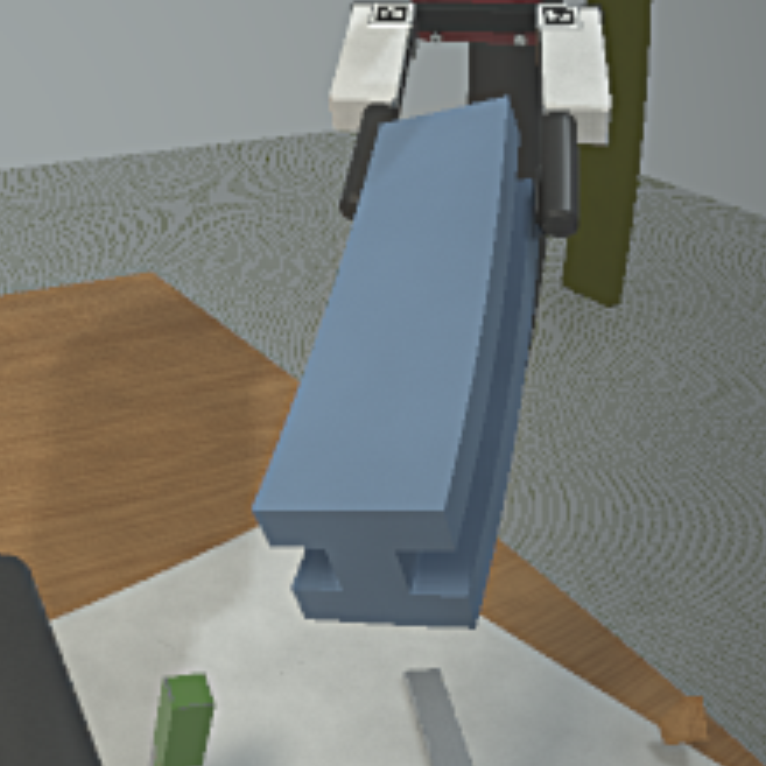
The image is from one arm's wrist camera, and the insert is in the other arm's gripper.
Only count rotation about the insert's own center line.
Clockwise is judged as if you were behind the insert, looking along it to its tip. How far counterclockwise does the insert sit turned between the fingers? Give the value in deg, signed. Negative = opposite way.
-17
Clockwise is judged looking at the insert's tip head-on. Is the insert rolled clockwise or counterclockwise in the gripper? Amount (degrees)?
17° counterclockwise
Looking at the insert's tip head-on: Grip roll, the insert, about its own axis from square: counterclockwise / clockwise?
Counterclockwise
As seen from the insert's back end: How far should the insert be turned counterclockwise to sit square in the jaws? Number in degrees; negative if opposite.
17
